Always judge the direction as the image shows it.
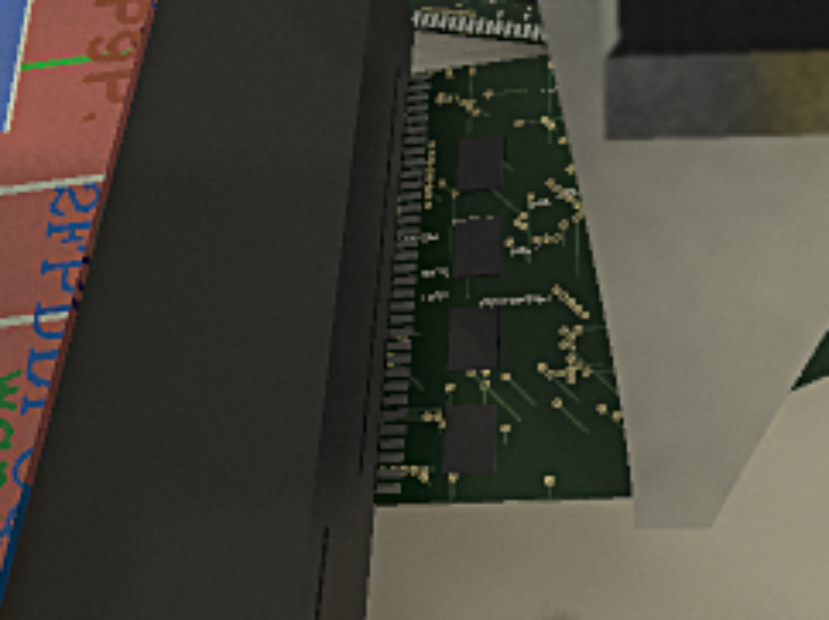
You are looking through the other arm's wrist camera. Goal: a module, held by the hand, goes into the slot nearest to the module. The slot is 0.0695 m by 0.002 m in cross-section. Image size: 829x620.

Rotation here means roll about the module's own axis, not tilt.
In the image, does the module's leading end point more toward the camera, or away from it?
away
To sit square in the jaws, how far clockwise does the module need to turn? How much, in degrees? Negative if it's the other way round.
9
